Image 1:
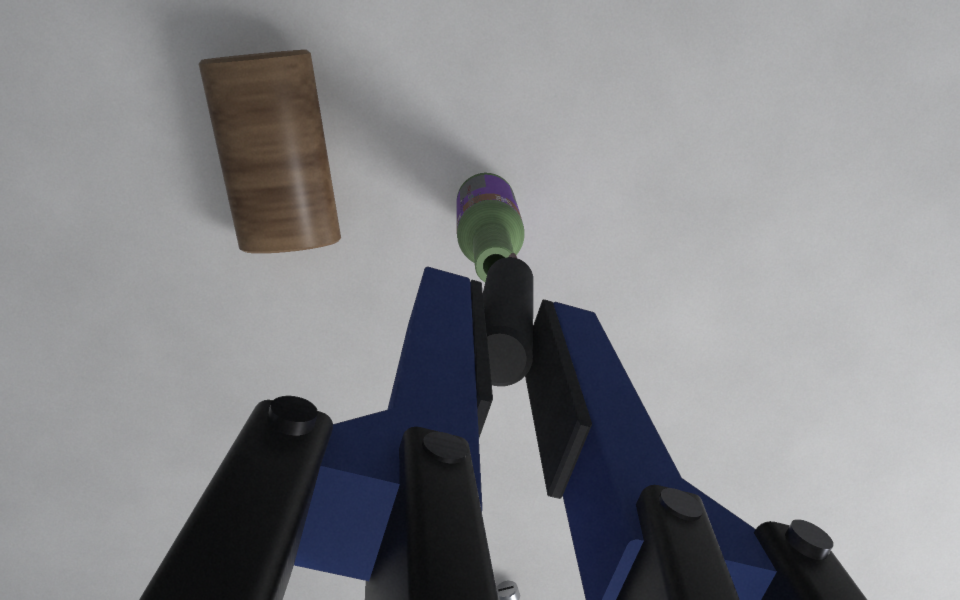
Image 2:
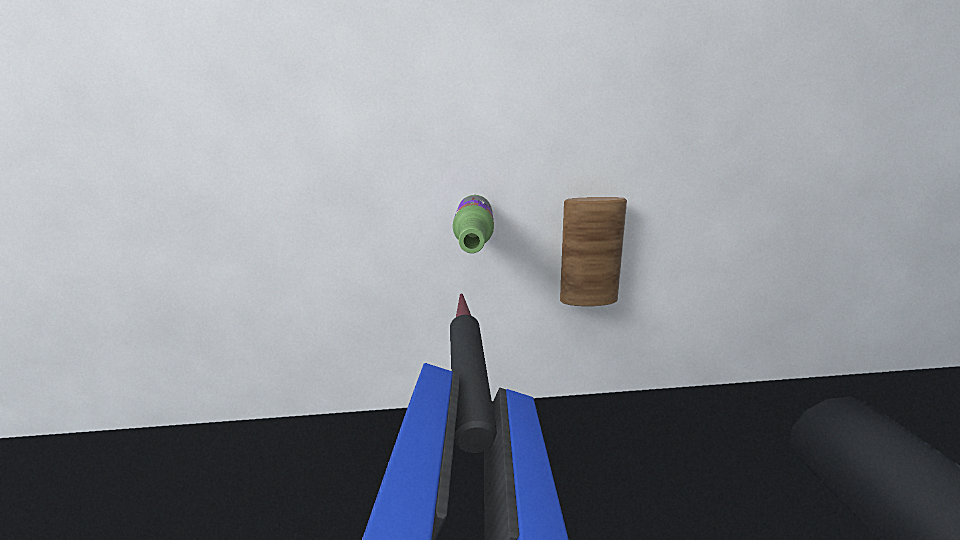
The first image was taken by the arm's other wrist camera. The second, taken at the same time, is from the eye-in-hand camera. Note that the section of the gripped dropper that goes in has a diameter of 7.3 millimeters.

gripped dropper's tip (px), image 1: (513, 255)
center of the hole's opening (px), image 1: (495, 266)
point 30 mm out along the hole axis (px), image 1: (501, 303)
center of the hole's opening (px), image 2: (471, 241)
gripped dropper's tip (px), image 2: (461, 295)
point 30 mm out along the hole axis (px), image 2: (469, 259)
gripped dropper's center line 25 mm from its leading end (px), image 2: (464, 329)
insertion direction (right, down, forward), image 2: [0.00, -0.32, 0.95]
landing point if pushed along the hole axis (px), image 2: (464, 269)
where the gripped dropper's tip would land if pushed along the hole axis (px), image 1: (504, 219)
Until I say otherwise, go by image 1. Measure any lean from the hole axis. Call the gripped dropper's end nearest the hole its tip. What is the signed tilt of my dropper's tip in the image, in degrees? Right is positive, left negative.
5°
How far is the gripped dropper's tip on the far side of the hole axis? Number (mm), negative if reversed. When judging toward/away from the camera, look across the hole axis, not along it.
-13.6
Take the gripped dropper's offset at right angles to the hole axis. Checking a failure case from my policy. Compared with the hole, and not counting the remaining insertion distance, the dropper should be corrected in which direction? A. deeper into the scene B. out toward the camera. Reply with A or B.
A
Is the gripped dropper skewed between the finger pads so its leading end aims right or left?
right
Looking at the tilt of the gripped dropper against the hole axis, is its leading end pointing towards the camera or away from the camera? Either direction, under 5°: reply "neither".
away
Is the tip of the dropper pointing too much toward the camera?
No
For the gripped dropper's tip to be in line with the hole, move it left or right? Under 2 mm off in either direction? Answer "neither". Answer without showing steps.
left
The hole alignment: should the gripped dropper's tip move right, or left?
left
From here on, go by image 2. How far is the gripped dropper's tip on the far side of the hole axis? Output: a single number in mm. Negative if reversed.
14.5
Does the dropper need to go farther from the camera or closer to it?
Closer to the camera, by 14.5 mm.
